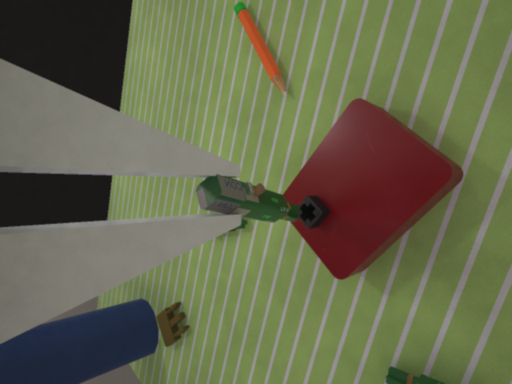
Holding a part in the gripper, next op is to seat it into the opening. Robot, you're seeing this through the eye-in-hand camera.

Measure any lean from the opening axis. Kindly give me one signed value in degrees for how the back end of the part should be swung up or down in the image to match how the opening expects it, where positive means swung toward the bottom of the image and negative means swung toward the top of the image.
+11°

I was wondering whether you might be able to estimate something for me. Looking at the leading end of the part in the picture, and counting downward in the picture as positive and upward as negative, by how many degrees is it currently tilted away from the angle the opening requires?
+11°

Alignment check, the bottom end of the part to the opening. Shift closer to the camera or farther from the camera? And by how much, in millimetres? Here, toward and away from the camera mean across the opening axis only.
0 mm

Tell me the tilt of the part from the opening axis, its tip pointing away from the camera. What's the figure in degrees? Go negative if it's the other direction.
5

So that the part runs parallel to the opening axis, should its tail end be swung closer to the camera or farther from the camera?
farther

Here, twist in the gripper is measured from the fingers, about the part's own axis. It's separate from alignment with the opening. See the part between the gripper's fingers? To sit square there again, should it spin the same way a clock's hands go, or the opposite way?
It should spin the same way as a clock's hands, by 31°.

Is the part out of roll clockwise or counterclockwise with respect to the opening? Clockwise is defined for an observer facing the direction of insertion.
clockwise

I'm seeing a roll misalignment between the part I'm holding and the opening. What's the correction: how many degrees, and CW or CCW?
15° CCW
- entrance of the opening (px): (307, 212)
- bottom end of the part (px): (293, 212)
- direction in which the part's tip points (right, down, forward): [0.63, 0.19, 0.75]
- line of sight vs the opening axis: 35°
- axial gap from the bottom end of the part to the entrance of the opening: 12 mm
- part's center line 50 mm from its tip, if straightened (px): (214, 219)
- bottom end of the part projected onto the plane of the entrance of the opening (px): (307, 211)
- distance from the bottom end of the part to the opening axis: 0 mm
